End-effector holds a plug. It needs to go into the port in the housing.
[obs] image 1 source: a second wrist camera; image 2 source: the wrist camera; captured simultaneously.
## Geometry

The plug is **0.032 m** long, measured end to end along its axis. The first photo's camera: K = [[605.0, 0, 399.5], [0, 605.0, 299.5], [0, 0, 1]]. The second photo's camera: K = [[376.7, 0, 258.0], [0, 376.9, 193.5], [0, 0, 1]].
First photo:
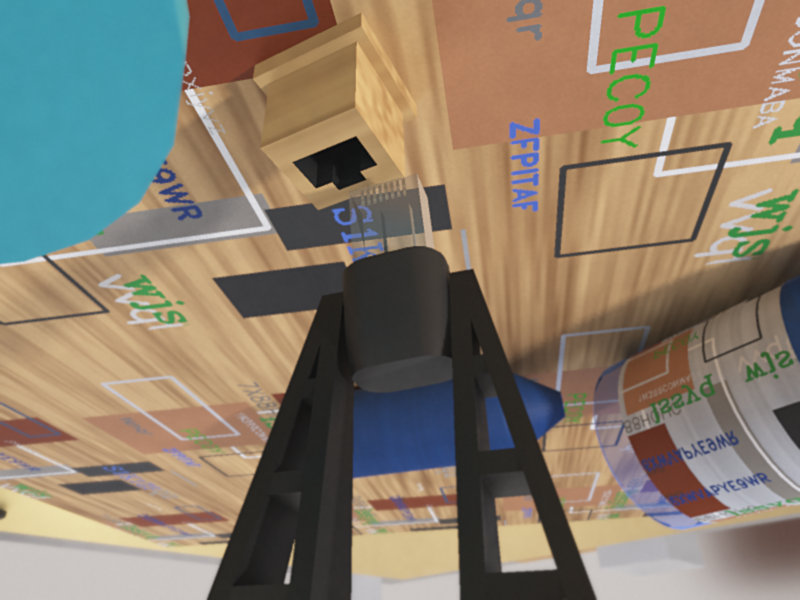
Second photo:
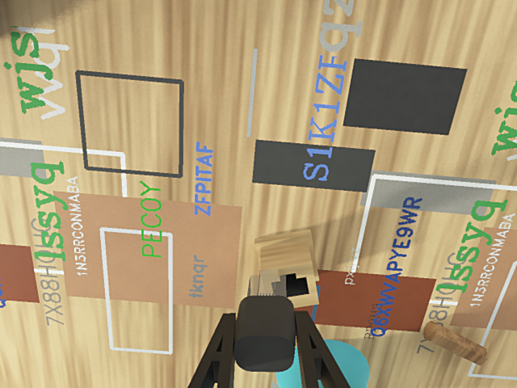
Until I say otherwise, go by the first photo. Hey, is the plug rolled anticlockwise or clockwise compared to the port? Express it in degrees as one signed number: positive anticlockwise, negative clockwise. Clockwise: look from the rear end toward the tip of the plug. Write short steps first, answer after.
Across its tip, its midline runs from [355, 202] to [422, 184]
Matched to the port, that would run from [358, 205] to [420, 181]
So it's rolled about 9° clockwise
Answer: -9
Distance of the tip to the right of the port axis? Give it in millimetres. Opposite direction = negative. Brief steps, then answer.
Tip at [388, 193], port at [335, 163]
Gap along the axis ≈ 4.4 mm
Pushed straight in, it lands at [388, 174]
Its miss has a component of 53.1 px to the right
Scale that way ≈ 5.98 px/mm
Offset = 53.1 / 5.98 = 8.9 mm
Answer: 8.9
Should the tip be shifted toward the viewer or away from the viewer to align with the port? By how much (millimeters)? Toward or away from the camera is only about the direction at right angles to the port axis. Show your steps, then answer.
The first photo: tip at [388, 193], port at [335, 163]
The second photo: tip at [268, 283], port at [290, 288]
Let g be the gap along the axis, d the offset away from the first photo's camera, and s the offset to the right in the first photo
s ≈ 8.9 mm
In the first photo it looks 4.2 mm out along the axis: 0.71 g + 0.71 d - 0.04 s = 4.2
In the second photo it looks -2.0 mm out along the axis: 0.6 g - 0.72 d - 0.35 s = -2.0
Solving: g = 4.3 mm, d = 2.1 mm
Answer: 2.1 mm toward
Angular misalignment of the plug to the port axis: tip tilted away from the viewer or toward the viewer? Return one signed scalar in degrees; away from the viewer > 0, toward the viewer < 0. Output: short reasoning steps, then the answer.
Tip at [388, 193]
30 mm back along its center line: [405, 360]
If it were straight, that would be at [391, 355]
The difference has a component of 5.6 px away from the viewer
At about 3.27 px/mm, that's 5.6 / 3.27 = 1.7 mm
Its rear end leans asin(1.7 / 30) = 3° that way, so its tip points toward the viewer
Answer: -3
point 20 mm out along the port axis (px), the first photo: [330, 261]
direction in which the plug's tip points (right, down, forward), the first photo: [-0.09, -0.87, 0.48]
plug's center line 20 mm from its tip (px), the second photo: [265, 322]
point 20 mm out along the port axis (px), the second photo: [294, 330]
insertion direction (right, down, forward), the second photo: [0.01, -0.38, 0.92]
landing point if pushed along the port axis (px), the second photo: [267, 276]
